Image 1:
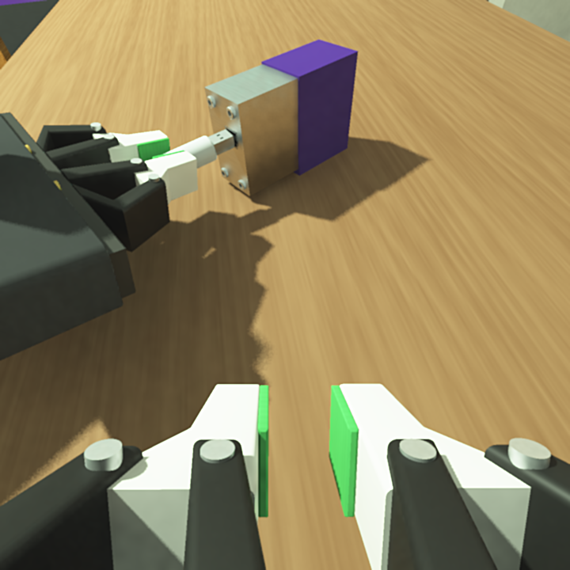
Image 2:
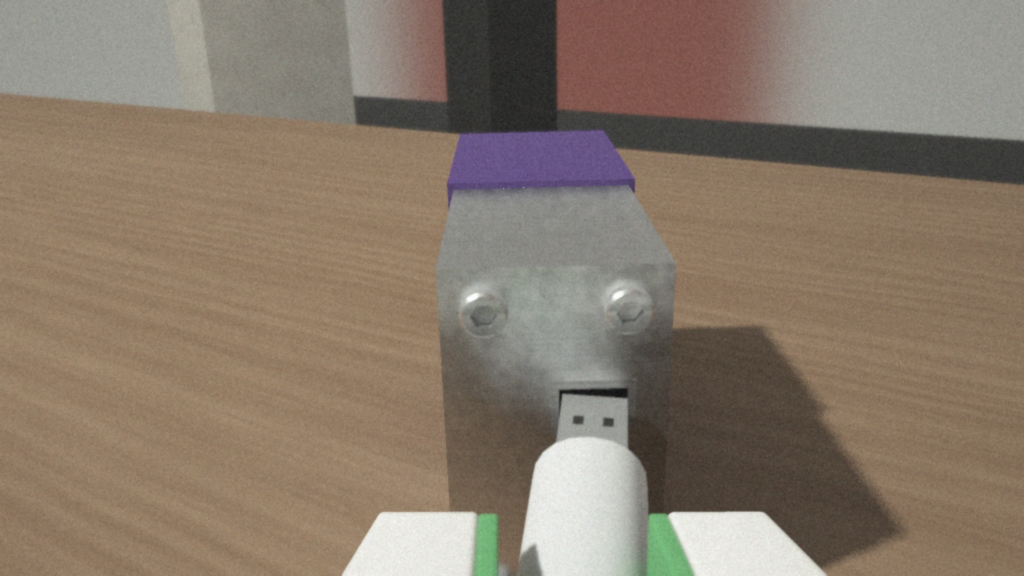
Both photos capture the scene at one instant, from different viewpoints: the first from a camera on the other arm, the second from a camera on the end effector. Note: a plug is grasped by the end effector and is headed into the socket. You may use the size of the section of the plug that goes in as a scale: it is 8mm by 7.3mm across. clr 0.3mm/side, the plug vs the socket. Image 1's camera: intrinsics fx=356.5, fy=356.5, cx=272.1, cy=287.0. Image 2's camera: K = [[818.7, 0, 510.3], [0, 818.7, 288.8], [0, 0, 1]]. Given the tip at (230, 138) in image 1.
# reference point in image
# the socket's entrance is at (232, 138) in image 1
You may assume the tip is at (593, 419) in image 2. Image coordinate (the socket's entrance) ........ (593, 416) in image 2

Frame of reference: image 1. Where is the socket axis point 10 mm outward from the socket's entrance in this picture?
(216, 145)
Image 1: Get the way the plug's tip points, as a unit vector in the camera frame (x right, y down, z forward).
[0.83, -0.49, 0.24]
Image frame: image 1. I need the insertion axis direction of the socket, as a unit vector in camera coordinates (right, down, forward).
[0.76, -0.54, 0.37]
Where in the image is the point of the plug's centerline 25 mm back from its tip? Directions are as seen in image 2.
(584, 562)
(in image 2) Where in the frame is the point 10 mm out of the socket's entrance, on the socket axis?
(602, 459)
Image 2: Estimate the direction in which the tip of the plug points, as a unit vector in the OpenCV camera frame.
[0.13, -0.42, 0.90]
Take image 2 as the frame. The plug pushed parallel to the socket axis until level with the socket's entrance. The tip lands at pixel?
(593, 416)
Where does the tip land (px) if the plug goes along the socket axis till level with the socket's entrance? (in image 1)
(232, 138)
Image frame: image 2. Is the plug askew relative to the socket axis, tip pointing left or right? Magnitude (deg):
Right, 8.6°
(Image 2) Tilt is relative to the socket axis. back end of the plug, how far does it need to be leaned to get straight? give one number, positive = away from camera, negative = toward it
-2.4°
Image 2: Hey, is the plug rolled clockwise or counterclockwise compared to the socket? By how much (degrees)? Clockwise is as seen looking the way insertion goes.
Clockwise, 1.7°
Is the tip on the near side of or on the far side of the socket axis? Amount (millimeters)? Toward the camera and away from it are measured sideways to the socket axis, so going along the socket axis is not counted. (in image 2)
0.0 mm
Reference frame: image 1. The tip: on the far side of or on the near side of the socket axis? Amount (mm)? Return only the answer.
0.0 mm
